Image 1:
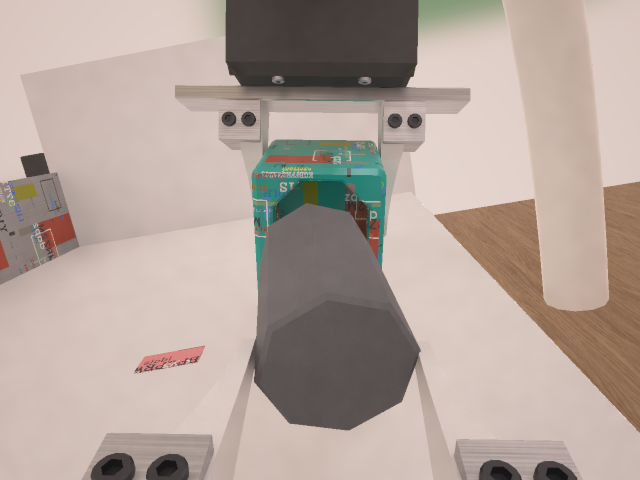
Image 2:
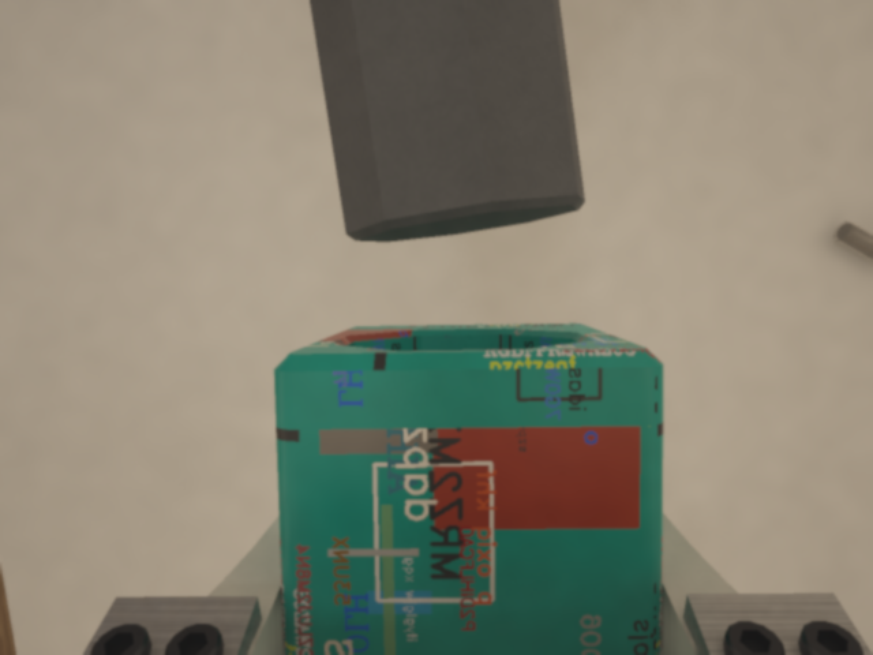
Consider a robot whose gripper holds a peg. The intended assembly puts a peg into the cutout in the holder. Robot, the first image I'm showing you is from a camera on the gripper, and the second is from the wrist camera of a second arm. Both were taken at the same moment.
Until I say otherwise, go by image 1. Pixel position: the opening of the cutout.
(321, 228)
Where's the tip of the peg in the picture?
(315, 254)
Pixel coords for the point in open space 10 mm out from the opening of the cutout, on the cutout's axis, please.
(320, 238)
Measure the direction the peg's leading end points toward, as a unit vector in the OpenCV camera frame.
[-0.11, -0.38, 0.92]
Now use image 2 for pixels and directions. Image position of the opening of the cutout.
(461, 337)
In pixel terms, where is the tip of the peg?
(469, 225)
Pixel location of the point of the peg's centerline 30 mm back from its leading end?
(441, 32)
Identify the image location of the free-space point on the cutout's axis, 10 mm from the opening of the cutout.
(460, 273)
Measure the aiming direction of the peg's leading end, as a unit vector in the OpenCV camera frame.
[0.14, 0.99, 0.08]
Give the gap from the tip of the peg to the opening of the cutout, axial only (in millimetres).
18 mm
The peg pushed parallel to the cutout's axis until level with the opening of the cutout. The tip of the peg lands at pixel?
(470, 336)
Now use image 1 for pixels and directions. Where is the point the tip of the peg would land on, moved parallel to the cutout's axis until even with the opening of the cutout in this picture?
(317, 235)
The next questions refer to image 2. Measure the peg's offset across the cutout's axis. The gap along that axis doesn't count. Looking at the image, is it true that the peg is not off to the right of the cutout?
No
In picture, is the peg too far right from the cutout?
Yes
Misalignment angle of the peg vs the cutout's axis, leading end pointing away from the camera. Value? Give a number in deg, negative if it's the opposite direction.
0
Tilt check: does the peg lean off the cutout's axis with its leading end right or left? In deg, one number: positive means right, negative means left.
+7
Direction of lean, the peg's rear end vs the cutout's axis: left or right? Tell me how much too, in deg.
Left, 7 deg
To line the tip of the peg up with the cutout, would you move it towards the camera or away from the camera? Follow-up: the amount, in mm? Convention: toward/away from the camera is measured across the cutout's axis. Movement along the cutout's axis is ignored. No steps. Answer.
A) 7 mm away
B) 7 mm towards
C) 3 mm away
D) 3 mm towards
D
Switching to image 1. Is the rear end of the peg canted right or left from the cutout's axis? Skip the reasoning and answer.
Right
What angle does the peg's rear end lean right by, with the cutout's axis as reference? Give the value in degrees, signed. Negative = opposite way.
+7
